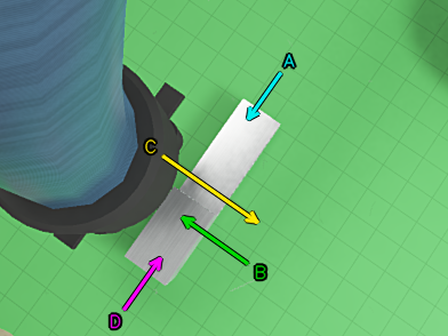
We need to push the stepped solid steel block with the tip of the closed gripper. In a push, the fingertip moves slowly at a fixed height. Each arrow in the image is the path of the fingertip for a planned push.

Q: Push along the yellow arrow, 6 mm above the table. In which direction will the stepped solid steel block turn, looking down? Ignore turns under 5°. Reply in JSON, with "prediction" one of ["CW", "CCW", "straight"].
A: {"prediction": "CW"}
